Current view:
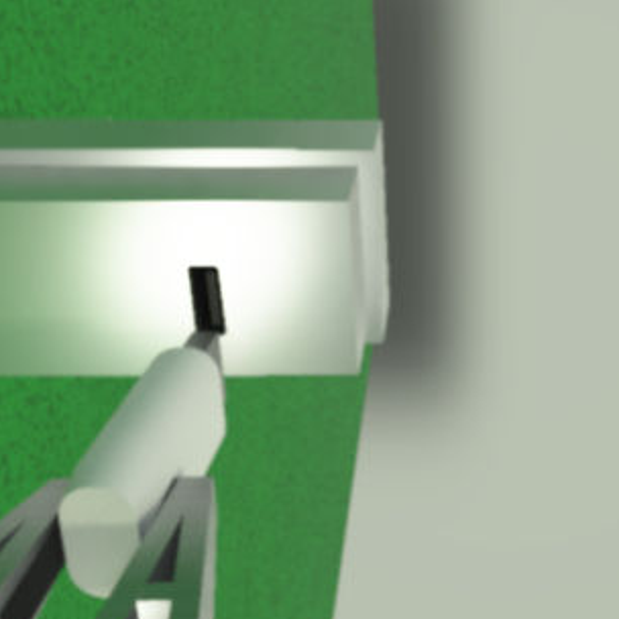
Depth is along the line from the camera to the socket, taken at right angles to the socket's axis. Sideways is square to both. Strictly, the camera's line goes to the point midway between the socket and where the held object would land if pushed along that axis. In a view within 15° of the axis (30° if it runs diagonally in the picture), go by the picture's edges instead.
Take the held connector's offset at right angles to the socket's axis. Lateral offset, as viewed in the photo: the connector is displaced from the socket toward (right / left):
Right
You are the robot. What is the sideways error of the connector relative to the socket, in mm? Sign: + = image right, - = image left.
+4.4 mm
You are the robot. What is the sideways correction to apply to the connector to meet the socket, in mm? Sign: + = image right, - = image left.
-4.4 mm
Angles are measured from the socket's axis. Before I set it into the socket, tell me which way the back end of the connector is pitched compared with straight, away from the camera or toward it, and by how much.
Toward the camera by 5°
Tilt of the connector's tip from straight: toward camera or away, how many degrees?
Away, 5°
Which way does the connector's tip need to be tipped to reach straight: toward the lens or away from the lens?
Toward the lens, by 5°.
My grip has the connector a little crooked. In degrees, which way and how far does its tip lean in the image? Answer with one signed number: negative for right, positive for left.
-4°
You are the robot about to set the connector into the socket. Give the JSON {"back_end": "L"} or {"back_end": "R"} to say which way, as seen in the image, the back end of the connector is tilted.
{"back_end": "L"}
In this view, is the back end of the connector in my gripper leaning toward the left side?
Yes
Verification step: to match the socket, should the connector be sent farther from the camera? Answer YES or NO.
NO
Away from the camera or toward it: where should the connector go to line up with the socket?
Toward it
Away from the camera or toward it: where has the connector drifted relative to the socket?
Away from it
